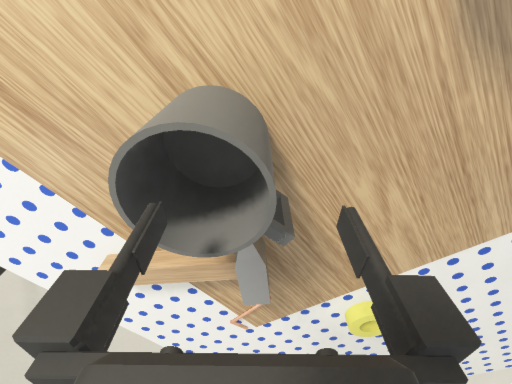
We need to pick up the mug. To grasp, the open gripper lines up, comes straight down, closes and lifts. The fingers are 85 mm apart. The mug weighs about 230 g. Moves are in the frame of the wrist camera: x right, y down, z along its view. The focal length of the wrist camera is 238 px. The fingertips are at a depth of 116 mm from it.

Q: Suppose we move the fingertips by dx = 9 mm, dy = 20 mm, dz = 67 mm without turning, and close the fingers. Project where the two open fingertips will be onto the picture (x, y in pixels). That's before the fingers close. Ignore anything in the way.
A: (210, 231) and (320, 233)

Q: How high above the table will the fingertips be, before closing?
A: 49 mm

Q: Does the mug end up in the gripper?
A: No.

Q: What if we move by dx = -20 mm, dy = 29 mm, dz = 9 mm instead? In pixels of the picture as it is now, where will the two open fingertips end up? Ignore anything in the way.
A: (133, 266) and (295, 268)

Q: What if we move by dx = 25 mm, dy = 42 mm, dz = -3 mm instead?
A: (216, 302) and (394, 305)

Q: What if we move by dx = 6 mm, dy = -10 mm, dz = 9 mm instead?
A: (182, 191) and (344, 194)

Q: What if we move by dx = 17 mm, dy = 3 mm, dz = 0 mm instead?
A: (199, 218) and (372, 222)
